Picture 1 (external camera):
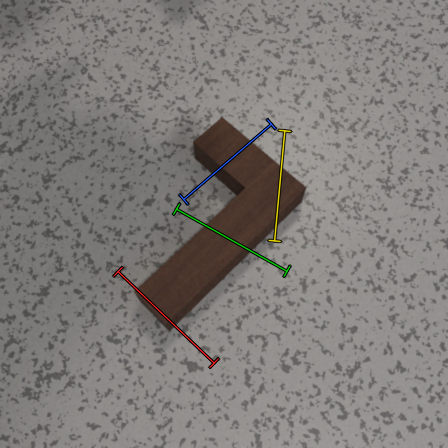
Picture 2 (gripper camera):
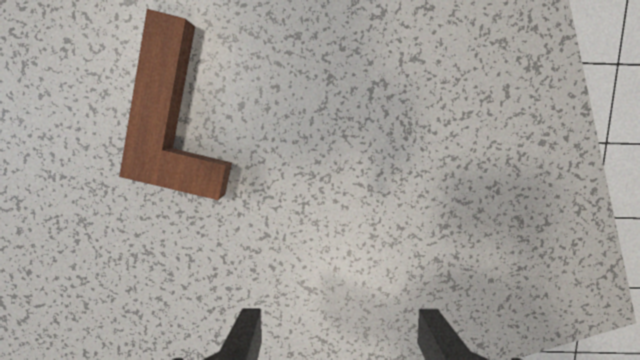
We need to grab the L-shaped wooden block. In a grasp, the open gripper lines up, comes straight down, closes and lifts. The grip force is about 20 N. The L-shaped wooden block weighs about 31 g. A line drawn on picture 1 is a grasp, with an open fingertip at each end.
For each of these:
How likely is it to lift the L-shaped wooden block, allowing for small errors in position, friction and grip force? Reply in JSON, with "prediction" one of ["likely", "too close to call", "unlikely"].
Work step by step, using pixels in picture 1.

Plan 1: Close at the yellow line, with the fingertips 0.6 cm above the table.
Open fingertips: (274, 240) and (284, 130)
Way in: a finger hits the L-shaped wooden block at (260, 231).
Answer: {"prediction": "unlikely"}
